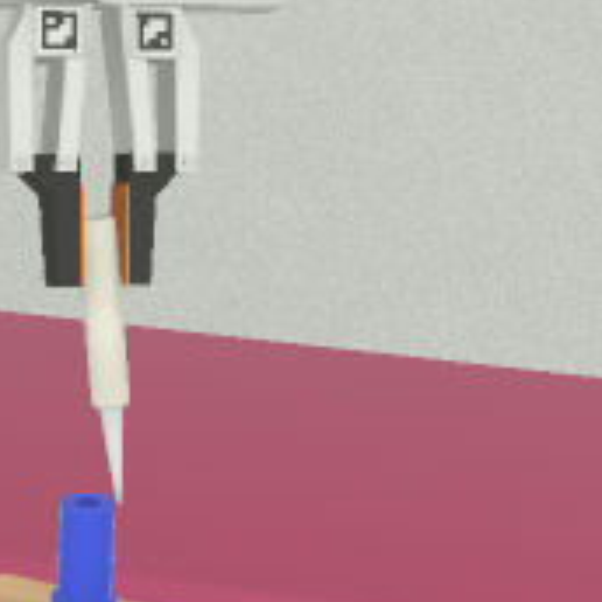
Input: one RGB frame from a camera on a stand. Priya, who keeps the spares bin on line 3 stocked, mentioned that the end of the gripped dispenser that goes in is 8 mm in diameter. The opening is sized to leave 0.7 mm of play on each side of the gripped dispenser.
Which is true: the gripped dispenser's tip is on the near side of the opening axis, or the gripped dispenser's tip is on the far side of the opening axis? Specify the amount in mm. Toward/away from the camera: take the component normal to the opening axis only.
Can't tell exactly from this view: probably between 9 mm to the near side and 5 mm to the far side. I'd look again from closer, or from another side.
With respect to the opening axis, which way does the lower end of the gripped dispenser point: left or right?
Right
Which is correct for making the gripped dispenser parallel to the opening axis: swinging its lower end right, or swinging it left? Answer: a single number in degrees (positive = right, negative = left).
-7.3
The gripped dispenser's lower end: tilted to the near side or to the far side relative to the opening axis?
Near side
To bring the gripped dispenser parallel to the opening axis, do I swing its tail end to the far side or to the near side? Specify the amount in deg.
Near side, 7.4 degrees
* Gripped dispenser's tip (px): (119, 502)
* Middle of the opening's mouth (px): (88, 502)
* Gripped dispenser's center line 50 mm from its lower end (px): (107, 359)
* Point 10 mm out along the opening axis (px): (89, 475)
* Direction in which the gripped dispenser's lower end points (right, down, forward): [0.09, 0.97, 0.23]
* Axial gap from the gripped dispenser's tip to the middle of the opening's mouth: 0 mm
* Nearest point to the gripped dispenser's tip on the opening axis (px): (88, 501)
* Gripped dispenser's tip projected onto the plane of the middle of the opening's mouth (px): (119, 504)
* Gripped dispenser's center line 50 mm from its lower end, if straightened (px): (126, 363)
